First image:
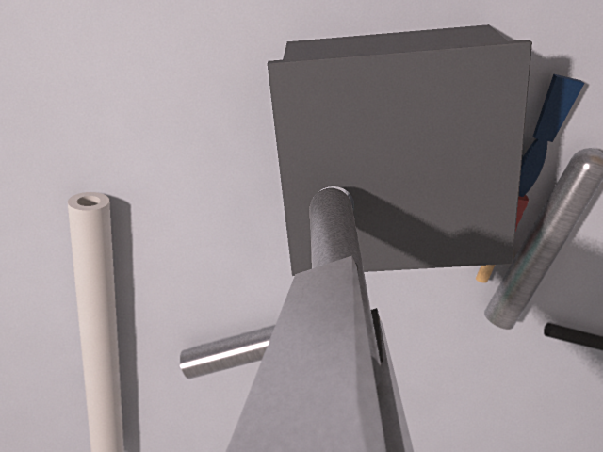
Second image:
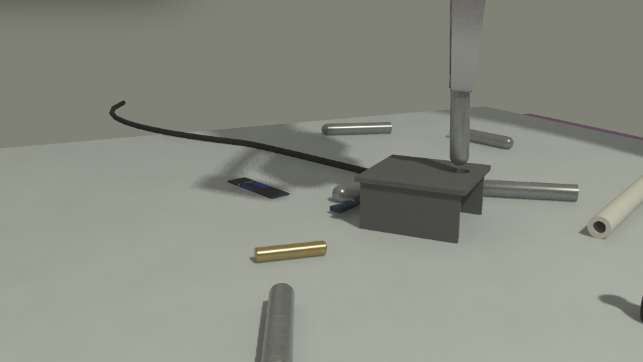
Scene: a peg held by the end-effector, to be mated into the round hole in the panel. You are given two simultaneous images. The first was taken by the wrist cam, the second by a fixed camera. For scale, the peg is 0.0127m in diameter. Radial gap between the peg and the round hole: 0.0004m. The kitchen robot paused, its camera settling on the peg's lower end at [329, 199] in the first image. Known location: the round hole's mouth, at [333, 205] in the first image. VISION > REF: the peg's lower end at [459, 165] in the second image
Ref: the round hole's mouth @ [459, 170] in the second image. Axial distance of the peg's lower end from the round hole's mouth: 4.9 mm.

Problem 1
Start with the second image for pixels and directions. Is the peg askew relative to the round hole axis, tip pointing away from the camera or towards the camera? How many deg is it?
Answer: 0°
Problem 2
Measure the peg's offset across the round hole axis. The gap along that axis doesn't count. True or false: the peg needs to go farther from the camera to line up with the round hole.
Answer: True
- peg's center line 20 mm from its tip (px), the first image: [333, 232]
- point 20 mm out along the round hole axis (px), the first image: [333, 237]
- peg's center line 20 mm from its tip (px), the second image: [459, 135]
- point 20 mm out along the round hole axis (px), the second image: [461, 141]
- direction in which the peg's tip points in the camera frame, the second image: [0.03, 0.97, 0.25]
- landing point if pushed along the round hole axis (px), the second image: [458, 172]
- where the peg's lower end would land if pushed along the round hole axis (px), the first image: [329, 192]
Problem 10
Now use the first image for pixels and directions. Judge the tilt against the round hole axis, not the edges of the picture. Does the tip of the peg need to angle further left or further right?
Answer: Further right
